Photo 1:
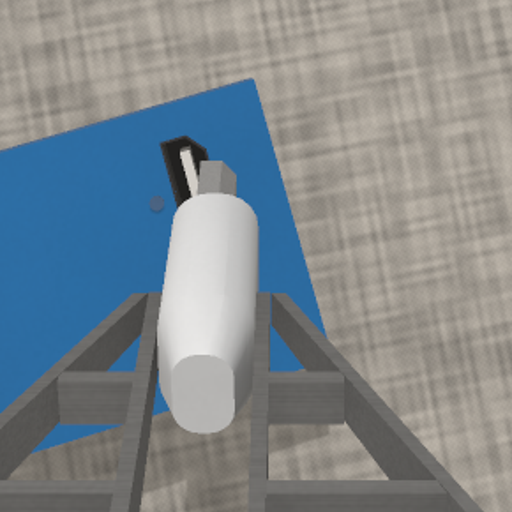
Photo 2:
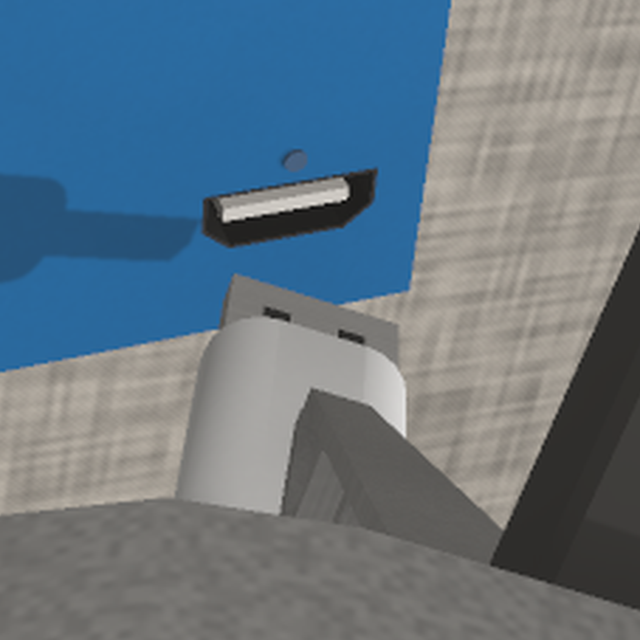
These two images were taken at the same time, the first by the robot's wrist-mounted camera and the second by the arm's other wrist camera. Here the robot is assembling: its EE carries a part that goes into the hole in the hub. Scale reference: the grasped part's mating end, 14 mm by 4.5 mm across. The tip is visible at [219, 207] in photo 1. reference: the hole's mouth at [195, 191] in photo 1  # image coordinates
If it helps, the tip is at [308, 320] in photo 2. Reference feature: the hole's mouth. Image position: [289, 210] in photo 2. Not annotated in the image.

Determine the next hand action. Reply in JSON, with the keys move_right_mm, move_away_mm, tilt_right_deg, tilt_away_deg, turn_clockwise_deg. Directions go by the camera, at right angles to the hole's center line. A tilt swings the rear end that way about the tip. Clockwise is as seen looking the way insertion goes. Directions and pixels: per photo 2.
{"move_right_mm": 2.9, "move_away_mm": -1.8, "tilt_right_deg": 17, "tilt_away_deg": 20, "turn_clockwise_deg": -15}
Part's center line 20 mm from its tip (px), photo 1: [211, 303]
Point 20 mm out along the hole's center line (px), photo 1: [193, 208]
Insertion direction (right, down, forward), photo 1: [-0.06, 0.11, 0.99]
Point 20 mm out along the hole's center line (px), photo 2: [377, 373]
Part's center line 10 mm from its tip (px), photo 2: [301, 391]
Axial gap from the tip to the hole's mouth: 10.2 mm
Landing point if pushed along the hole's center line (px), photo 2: [266, 240]
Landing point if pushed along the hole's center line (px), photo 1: [219, 198]
